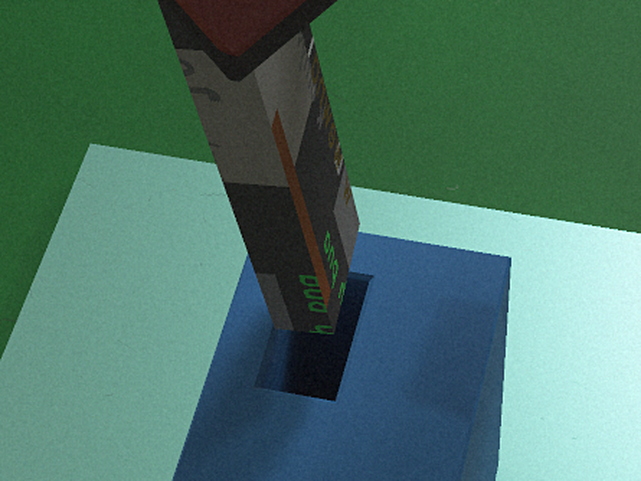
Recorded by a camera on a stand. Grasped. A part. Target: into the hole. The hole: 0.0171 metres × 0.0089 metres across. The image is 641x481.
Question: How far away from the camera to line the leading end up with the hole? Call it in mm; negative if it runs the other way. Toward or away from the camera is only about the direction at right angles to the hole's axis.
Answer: -2
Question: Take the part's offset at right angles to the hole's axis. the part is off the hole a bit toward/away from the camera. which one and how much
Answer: away, 2 mm
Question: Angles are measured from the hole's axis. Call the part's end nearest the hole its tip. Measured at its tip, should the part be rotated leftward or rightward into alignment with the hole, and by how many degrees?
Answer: Leftward, 6°
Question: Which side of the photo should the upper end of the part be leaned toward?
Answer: The right.
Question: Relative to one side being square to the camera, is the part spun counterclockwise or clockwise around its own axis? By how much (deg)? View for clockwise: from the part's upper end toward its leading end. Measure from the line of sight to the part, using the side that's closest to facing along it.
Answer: 26° clockwise
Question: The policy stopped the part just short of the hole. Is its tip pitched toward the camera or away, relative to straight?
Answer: Its tip is pitched away from the camera.
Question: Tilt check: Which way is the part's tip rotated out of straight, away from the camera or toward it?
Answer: The tip is rotated 2° away from the camera.
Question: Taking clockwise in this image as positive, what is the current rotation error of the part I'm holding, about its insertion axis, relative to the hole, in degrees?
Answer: -2°
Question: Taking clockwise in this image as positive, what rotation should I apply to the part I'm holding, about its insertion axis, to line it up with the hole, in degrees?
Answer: +2°
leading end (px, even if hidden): [318, 278]
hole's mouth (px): [315, 330]
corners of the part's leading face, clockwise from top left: [307, 226], [354, 230], [330, 332], [281, 327]
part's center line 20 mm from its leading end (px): [287, 174]
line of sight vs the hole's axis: 34°
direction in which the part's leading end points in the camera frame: [0.12, 0.52, 0.85]
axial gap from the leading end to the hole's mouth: 7 mm
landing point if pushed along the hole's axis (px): [322, 313]
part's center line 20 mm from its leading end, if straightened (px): [308, 167]
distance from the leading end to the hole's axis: 3 mm
